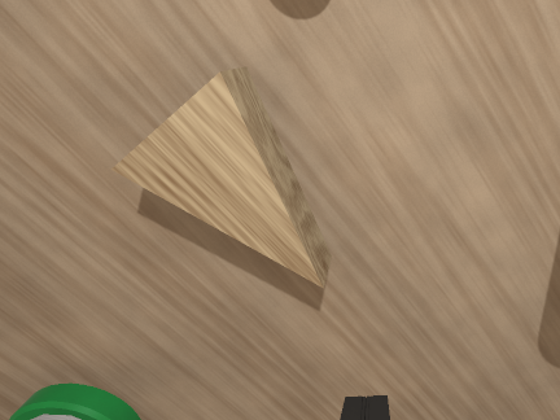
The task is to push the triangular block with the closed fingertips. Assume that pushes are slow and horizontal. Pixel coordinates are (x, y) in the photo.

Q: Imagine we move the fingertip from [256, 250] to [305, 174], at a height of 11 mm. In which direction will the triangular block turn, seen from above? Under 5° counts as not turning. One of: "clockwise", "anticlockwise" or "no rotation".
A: anticlockwise
